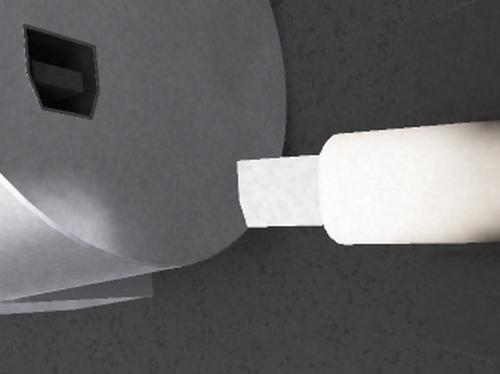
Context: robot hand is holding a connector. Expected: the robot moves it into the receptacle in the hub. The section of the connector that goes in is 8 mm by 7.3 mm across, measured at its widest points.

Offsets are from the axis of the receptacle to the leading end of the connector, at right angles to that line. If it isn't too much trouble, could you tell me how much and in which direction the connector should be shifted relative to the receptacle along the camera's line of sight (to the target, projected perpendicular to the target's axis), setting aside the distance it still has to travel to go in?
11 mm toward the camera
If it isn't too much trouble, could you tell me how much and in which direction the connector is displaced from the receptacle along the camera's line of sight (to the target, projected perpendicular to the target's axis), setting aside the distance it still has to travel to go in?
11 mm away from the camera
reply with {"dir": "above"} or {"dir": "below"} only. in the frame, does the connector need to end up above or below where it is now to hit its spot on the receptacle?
{"dir": "above"}
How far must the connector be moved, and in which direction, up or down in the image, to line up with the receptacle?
18 mm up
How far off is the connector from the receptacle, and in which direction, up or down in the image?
18 mm down
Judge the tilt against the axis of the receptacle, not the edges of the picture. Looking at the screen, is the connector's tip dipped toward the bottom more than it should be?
No
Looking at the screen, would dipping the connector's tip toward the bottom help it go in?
Yes
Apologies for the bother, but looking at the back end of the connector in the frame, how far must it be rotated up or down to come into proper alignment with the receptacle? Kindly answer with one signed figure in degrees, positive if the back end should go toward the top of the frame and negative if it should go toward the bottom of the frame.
+8.1°
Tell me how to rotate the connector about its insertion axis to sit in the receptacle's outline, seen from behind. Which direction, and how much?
Clockwise, 5.9 degrees
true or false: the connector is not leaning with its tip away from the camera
false
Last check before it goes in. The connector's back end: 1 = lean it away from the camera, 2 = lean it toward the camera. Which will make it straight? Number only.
1
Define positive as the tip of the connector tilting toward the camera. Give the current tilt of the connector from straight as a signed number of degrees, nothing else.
-3.0
